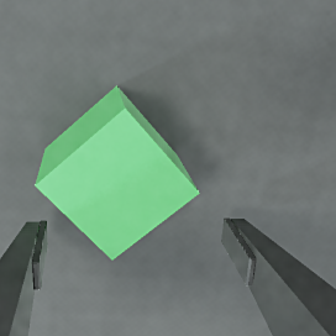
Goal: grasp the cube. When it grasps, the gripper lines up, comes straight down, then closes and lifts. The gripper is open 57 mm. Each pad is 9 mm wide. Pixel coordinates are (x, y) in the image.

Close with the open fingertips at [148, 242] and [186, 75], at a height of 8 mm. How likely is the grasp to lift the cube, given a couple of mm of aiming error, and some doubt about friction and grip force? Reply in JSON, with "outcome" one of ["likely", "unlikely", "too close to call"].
{"outcome": "unlikely"}
